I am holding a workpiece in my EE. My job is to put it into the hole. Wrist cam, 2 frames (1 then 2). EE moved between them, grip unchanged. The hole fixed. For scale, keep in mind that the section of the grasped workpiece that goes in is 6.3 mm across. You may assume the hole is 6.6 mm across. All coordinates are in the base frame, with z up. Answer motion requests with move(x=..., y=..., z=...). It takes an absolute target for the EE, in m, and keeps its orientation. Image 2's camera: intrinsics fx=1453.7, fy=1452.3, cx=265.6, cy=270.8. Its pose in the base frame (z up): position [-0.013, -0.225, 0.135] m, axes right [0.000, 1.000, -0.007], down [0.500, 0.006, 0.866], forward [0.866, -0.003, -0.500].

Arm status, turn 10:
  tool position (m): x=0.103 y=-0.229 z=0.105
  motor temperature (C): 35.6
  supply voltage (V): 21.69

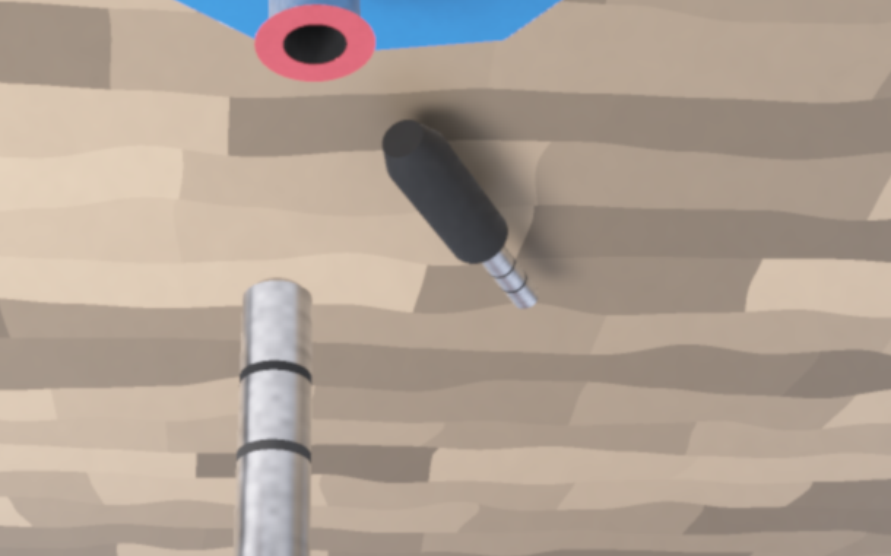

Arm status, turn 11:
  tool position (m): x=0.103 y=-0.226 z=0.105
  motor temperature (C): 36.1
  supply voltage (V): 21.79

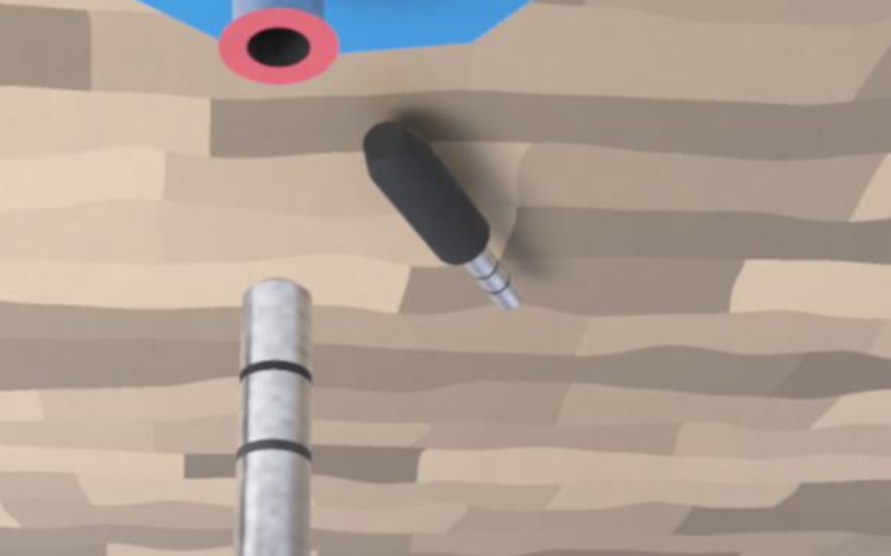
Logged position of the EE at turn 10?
x=0.103 y=-0.229 z=0.105
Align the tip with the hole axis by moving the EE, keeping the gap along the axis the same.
move(x=0.103, y=-0.226, z=0.105)
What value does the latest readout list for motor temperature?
36.1 C
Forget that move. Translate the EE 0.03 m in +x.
move(x=0.133, y=-0.226, z=0.105)
